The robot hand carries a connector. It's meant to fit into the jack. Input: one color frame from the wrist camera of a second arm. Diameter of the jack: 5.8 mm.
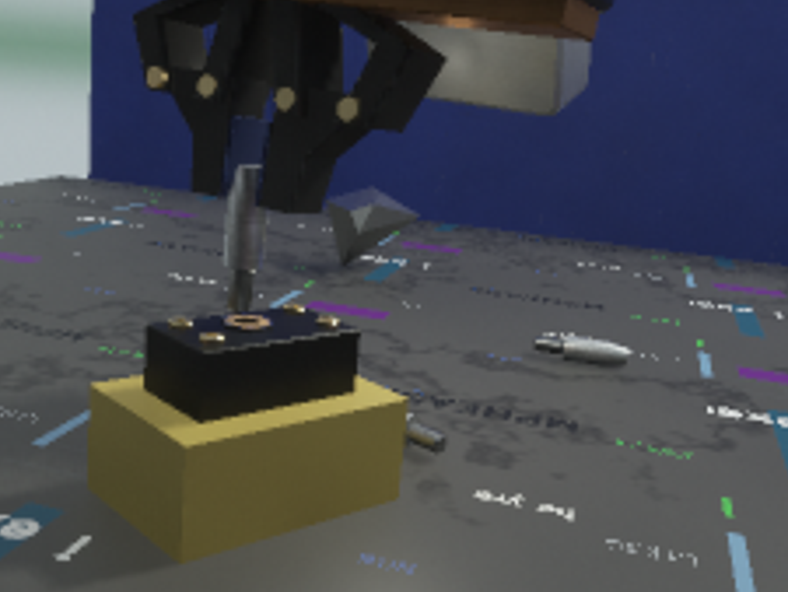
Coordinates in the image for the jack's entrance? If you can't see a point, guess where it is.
(247, 321)

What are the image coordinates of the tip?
(238, 311)

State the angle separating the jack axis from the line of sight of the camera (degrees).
75°

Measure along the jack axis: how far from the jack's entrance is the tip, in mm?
2.2 mm

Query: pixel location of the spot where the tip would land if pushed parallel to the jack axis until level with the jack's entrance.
(237, 321)

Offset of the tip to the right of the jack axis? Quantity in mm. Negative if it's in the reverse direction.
-2.2

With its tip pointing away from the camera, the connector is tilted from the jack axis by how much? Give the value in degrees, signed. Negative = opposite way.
2

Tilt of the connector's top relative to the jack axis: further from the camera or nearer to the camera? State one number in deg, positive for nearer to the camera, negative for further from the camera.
2

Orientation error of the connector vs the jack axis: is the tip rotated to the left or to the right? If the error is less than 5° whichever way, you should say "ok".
ok

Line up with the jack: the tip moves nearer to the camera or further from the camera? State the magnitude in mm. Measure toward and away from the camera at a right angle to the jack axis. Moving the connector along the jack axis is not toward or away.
Unclear from this view: probably between 2.0 mm nearer and 11.0 mm further. A closer look or another angle would help.
